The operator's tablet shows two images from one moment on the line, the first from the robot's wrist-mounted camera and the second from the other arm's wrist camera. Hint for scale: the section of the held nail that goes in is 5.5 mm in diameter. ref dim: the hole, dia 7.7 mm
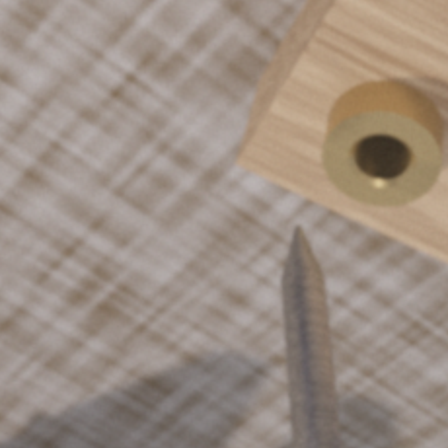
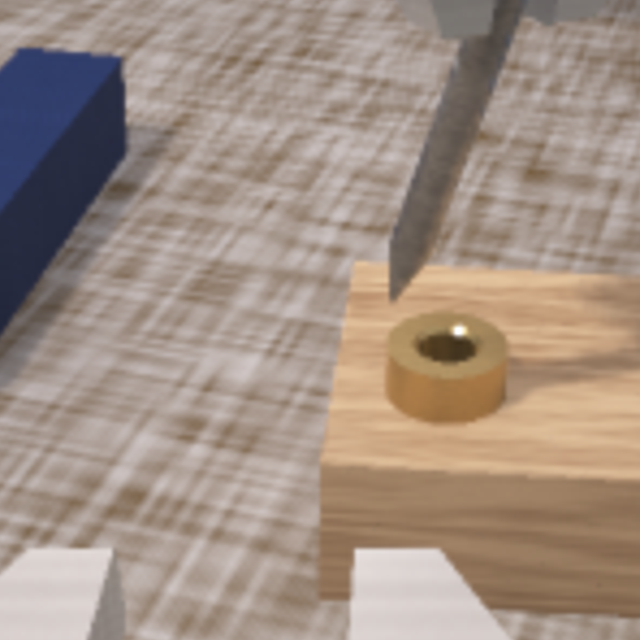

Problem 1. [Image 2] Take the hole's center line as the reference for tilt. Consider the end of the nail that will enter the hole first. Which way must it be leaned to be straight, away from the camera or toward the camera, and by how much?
Toward the camera, 6°
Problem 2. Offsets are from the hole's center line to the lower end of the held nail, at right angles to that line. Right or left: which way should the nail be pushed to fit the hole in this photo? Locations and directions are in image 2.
It should be pushed to the right.
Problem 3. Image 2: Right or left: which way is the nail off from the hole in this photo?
It's off to the left.
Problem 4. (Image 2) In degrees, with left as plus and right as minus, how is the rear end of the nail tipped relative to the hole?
-15°
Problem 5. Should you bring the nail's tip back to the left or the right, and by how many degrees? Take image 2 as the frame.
The right, 15°
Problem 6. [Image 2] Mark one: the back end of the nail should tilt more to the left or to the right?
left
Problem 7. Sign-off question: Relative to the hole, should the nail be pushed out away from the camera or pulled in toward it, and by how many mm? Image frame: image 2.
Out away from the camera, 7 mm
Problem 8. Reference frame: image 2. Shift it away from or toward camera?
Away
